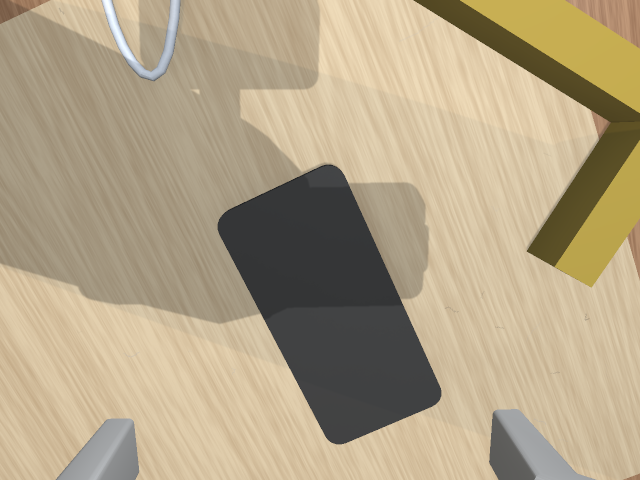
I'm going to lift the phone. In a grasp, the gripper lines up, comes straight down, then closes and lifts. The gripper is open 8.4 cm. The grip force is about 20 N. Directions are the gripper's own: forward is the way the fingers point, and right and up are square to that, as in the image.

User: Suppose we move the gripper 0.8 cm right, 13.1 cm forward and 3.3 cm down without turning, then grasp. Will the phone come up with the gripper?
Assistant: No.

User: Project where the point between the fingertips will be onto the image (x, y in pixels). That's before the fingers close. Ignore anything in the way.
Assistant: (327, 340)
